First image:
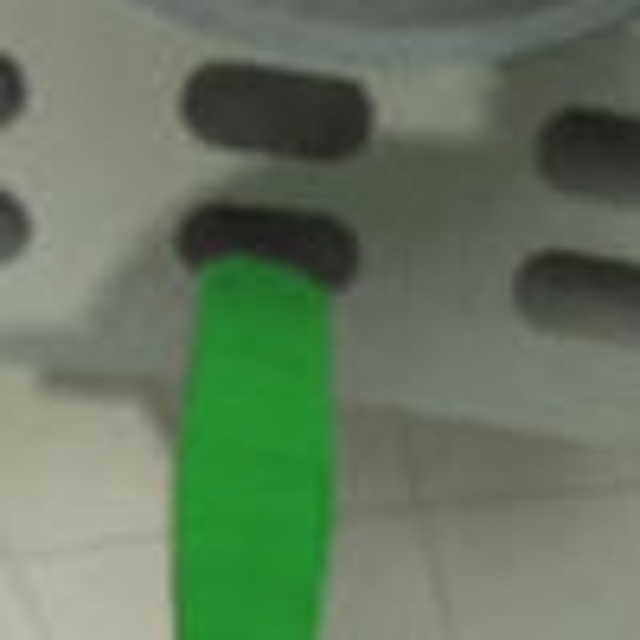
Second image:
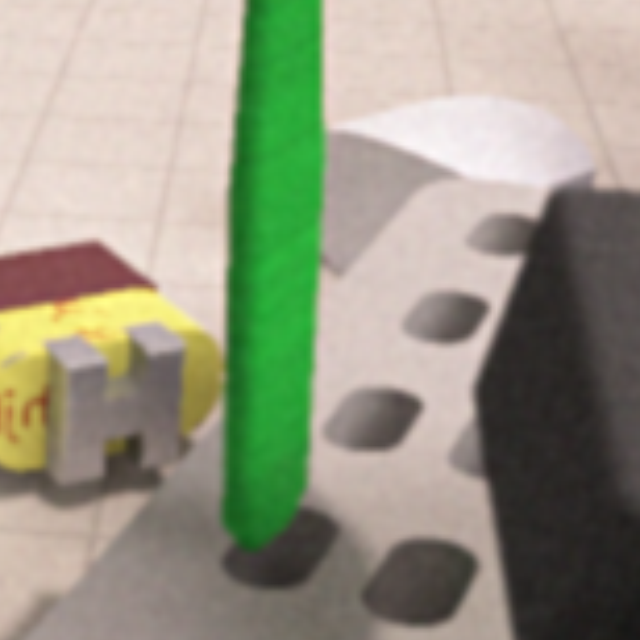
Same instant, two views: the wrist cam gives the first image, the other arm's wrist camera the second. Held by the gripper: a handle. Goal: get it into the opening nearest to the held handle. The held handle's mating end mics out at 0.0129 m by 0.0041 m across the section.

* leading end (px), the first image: (265, 272)
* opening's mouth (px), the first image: (267, 250)
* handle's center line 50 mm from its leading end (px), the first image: (247, 572)
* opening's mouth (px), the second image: (281, 545)
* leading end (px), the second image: (264, 532)
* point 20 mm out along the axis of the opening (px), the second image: (297, 374)
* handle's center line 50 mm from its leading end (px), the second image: (279, 92)
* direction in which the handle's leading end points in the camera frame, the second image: [0.06, 0.81, 0.58]
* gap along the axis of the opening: 1 mm
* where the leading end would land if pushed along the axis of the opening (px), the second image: (263, 541)
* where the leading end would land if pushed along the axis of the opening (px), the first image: (267, 267)
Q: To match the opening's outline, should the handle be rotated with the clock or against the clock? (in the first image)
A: against
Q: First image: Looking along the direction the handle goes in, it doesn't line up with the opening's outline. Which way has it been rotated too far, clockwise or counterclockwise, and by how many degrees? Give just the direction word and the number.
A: clockwise 14.6
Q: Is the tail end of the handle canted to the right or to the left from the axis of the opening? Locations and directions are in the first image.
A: right
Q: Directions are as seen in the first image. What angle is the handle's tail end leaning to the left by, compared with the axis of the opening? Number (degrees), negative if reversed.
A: -7.7
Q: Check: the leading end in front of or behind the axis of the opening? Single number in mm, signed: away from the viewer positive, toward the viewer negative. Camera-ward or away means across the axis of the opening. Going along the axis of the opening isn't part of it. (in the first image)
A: 2
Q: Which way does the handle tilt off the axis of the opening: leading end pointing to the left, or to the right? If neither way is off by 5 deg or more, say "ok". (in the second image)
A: ok
